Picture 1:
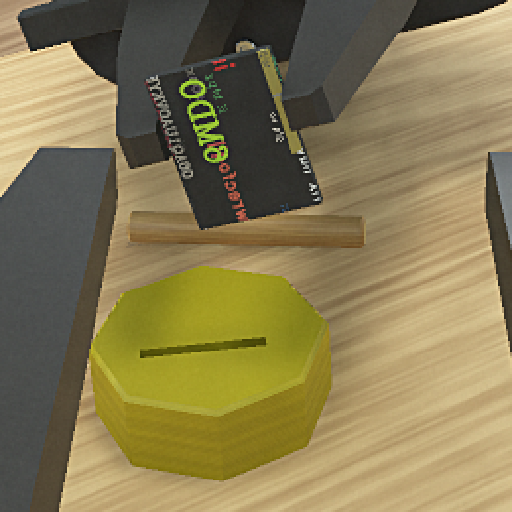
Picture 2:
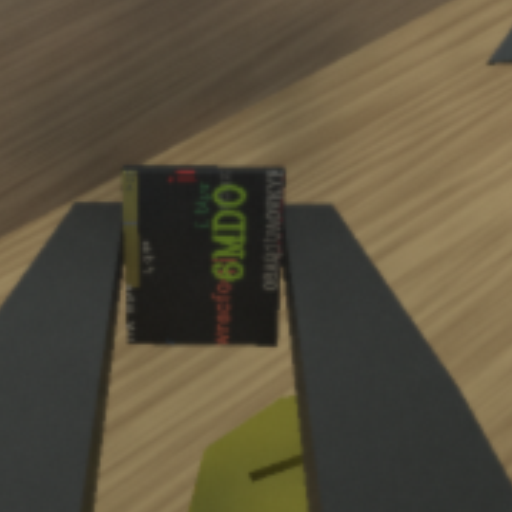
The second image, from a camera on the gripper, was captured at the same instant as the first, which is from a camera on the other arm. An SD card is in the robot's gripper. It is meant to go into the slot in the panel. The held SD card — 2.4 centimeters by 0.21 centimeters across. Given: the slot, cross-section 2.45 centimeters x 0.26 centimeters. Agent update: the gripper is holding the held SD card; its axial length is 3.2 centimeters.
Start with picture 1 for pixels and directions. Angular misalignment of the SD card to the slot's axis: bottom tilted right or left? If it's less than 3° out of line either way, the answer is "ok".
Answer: Right
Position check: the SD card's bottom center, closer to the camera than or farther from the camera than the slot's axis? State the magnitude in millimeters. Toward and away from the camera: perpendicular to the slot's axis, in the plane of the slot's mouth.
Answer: 1 mm farther
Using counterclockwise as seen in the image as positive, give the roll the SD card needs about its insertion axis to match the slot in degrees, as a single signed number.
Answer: 13
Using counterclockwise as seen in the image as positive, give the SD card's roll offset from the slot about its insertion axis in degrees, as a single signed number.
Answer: -13
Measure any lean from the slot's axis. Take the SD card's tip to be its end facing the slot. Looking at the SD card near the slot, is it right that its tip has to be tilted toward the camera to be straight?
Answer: No
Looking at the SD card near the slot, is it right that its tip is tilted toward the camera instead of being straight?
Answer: Yes
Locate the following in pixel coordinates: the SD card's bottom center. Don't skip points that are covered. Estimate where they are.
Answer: [261, 215]
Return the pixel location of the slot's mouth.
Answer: [203, 347]
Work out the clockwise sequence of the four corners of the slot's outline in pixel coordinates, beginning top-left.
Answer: [139, 350], [265, 336], [266, 345], [140, 358]
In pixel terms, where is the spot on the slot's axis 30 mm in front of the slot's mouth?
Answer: [191, 217]
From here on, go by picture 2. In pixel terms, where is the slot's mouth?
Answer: [317, 453]
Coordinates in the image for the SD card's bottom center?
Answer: [202, 342]
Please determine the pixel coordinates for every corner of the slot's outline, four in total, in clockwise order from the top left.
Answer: [248, 472], [381, 425], [387, 433], [251, 482]
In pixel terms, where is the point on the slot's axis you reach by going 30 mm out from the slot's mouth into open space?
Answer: [275, 307]
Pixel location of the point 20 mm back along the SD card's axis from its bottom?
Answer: [203, 237]
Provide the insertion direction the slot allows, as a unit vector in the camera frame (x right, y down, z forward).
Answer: [0.27, 0.90, 0.34]
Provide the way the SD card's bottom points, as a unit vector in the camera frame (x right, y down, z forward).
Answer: [0.01, 0.90, 0.44]
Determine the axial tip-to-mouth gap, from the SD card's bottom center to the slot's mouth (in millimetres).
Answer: 29
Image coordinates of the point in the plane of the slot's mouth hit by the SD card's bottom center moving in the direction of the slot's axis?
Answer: [246, 480]
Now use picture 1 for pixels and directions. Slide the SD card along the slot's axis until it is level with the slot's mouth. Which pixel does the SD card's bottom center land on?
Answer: [269, 339]
